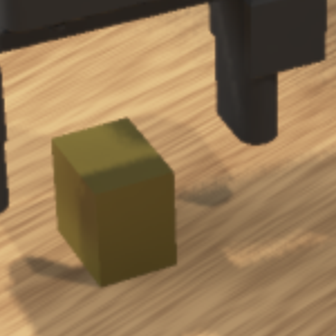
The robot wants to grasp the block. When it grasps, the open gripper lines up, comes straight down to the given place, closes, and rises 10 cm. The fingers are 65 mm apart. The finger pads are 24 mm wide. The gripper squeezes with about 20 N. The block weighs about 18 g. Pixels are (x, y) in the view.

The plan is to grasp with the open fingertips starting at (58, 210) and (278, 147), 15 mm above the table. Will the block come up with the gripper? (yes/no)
yes
